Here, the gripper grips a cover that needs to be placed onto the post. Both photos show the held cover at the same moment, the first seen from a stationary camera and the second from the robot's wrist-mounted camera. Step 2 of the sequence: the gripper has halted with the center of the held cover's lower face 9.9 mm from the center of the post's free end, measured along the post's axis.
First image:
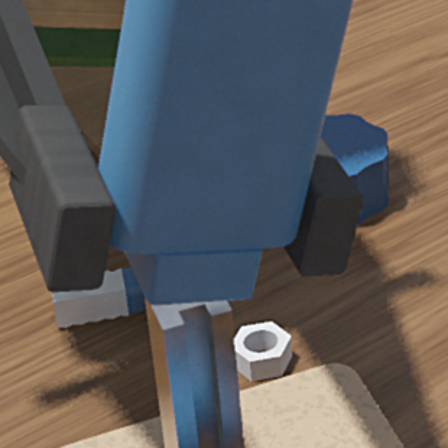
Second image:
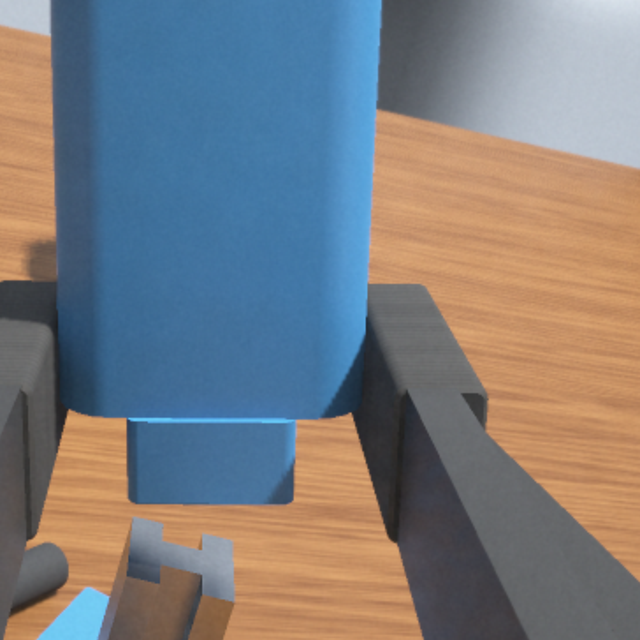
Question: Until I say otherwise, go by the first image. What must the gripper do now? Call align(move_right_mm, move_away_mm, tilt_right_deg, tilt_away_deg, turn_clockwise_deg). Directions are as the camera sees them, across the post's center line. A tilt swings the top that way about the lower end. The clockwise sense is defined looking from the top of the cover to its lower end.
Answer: align(-0.4, 4.6, -15, -2, 0)
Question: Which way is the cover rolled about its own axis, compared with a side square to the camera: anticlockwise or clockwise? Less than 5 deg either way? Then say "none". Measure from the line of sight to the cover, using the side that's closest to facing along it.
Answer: anticlockwise
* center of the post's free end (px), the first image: (187, 299)
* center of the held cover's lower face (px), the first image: (186, 271)
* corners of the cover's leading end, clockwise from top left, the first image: (119, 243), (220, 238), (254, 299), (148, 307)
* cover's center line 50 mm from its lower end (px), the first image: (239, 12)
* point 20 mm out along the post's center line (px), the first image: (177, 208)
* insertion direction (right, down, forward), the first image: [-0.01, 0.85, 0.52]
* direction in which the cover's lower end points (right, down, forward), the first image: [-0.25, 0.87, 0.43]
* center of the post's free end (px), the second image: (181, 557)
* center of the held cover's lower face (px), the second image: (209, 466)
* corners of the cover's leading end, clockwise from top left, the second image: (135, 431), (283, 432), (294, 506), (126, 505)
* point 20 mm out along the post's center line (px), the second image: (228, 407)
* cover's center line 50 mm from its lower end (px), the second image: (214, 42)
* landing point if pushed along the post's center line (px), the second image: (188, 537)
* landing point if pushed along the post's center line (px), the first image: (191, 315)
